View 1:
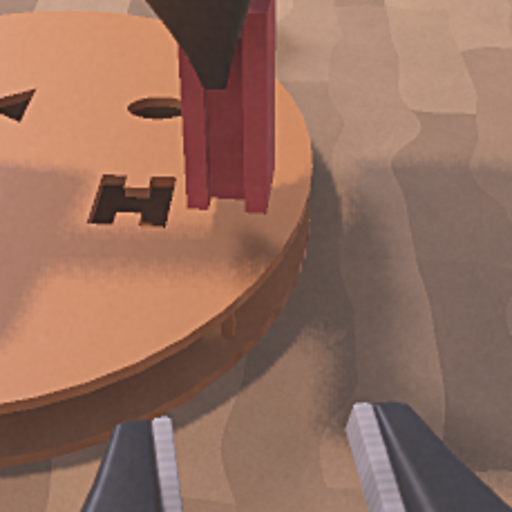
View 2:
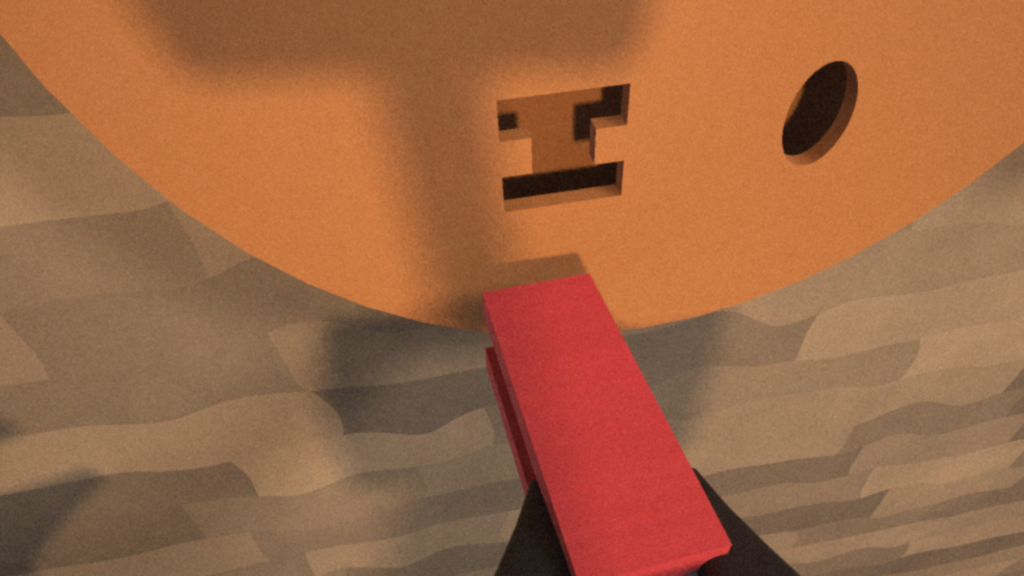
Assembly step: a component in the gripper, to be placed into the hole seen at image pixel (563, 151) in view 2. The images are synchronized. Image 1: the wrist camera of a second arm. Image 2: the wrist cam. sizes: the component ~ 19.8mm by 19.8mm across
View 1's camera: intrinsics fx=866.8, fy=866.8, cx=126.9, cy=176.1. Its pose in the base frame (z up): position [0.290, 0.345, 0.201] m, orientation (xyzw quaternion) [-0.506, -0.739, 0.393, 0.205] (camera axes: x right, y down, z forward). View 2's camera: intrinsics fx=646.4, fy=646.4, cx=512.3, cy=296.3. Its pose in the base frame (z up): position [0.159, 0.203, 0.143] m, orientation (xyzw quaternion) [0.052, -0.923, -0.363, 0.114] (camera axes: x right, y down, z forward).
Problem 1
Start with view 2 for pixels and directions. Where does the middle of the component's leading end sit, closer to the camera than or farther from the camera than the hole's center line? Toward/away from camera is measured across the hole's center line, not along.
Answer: farther
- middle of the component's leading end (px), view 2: (535, 321)
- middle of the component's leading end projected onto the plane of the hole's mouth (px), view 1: (232, 223)
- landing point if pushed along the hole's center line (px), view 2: (524, 280)
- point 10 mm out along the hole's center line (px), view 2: (577, 184)
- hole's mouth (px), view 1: (132, 199)

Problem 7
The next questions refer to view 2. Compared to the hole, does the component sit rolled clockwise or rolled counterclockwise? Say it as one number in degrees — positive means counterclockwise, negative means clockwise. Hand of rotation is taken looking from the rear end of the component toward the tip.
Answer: -2.6
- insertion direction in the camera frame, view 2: [-0.17, -0.68, 0.71]
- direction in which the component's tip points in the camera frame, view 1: [0.08, 0.84, 0.54]
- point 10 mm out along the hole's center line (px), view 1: (129, 171)
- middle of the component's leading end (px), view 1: (231, 189)

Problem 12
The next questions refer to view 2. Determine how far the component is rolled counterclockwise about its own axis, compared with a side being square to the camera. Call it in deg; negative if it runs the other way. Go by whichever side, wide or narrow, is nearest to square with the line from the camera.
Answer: -16.1
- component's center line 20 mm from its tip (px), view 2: (568, 404)
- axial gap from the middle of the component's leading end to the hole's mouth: 11.6 mm

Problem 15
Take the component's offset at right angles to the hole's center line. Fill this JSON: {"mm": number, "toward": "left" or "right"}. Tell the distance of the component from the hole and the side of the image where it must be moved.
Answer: {"mm": 14.6, "toward": "right"}

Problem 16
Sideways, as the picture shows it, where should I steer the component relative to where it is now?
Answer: Further right

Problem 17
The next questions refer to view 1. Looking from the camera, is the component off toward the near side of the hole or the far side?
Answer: Near side

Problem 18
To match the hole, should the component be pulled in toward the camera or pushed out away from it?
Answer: Pushed out
